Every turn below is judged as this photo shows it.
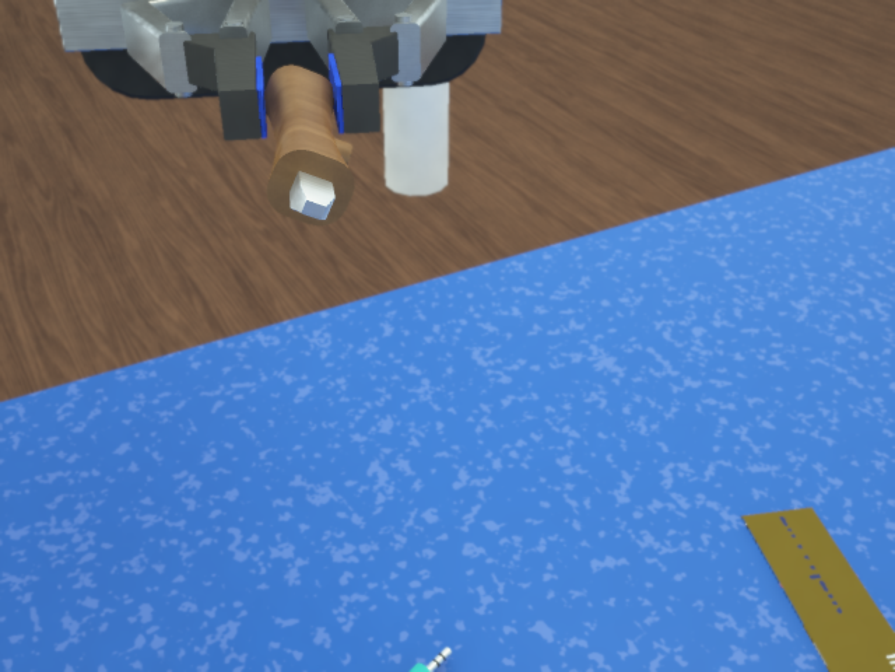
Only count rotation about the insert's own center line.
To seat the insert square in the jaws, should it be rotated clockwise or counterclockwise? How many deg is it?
Counterclockwise, 25°
